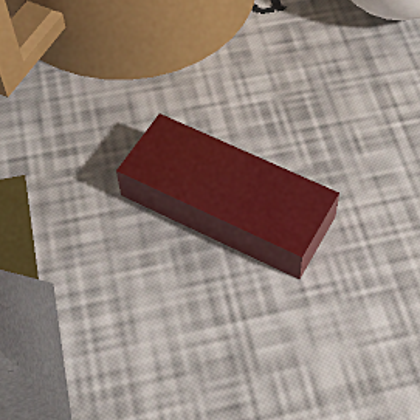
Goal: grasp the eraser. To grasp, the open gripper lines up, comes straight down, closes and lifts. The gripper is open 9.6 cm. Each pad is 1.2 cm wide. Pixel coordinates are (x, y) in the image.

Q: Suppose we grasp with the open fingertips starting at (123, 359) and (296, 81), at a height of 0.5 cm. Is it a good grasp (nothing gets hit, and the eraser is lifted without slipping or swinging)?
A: Yes
